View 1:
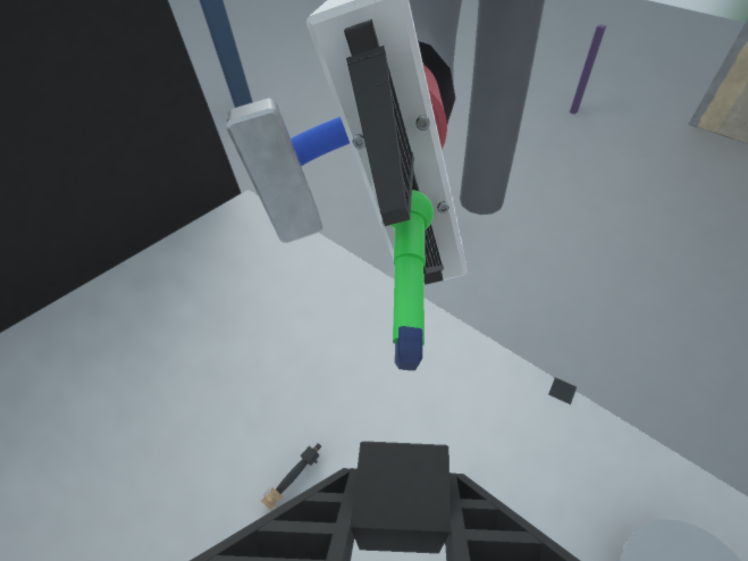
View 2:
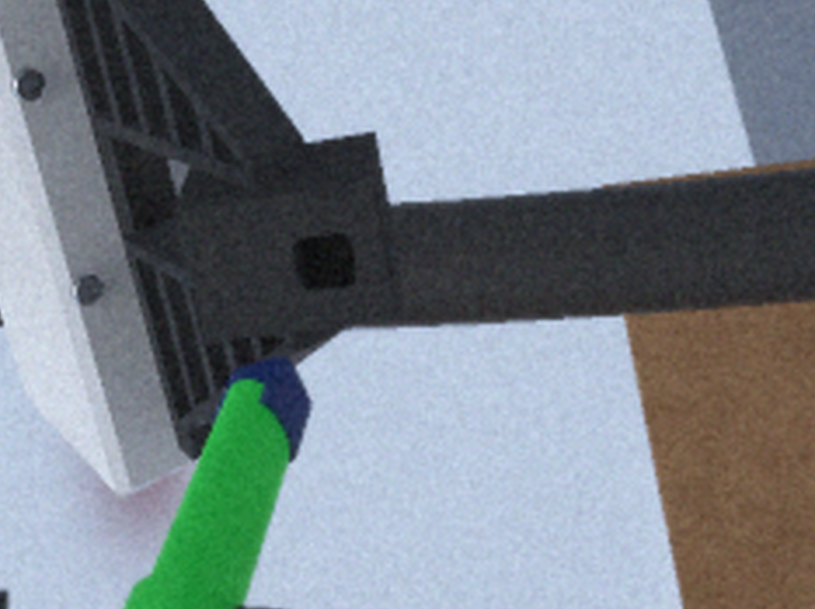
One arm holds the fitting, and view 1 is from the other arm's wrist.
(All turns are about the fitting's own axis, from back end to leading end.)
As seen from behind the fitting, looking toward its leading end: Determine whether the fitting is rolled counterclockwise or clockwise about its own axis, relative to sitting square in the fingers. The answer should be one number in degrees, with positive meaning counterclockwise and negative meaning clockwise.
30
